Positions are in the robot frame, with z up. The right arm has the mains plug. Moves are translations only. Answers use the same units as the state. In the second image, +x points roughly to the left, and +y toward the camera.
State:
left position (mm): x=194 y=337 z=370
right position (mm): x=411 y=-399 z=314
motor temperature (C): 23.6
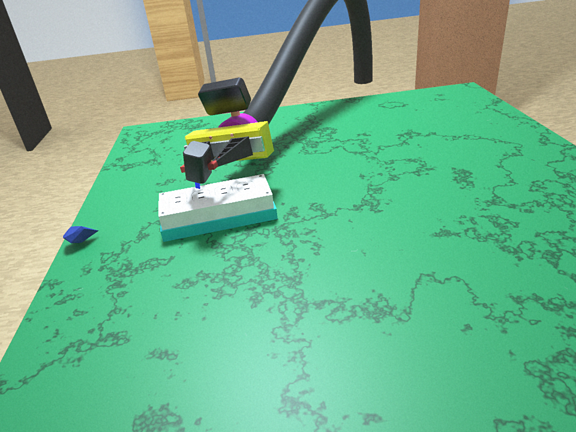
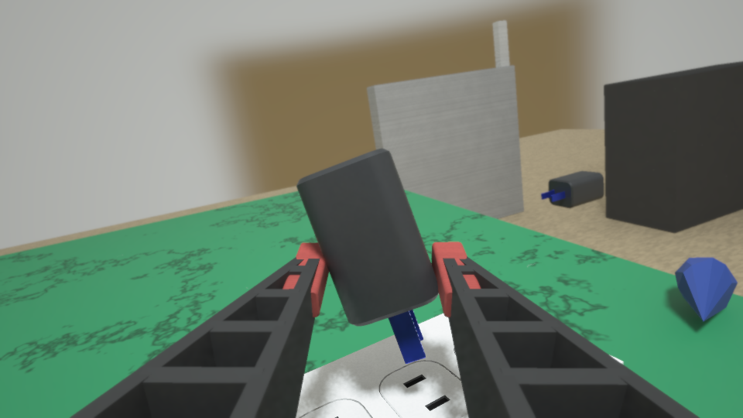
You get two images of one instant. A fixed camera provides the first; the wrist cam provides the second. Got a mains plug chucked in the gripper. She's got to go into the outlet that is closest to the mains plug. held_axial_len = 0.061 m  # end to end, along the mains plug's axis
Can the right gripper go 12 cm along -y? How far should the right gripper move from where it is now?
x=0 y=-120 z=0
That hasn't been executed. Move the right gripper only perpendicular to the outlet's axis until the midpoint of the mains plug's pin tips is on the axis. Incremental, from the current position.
x=-1 y=0 z=0
